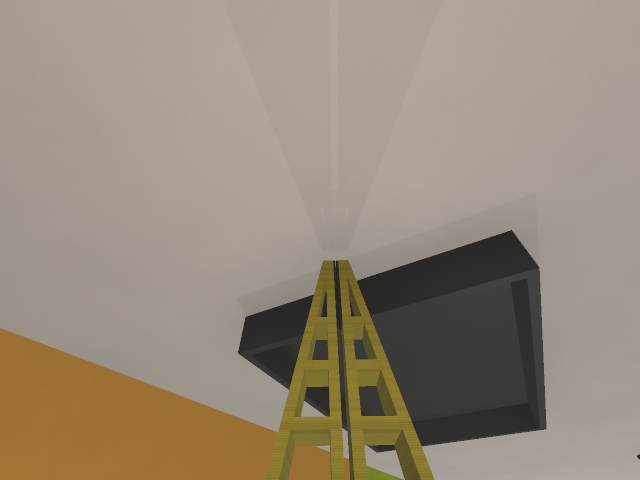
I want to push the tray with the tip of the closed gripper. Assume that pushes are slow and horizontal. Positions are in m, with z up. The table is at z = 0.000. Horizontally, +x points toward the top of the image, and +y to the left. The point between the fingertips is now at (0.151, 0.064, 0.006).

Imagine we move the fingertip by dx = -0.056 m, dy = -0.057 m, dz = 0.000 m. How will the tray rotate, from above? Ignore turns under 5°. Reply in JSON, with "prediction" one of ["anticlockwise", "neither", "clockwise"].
{"prediction": "clockwise"}
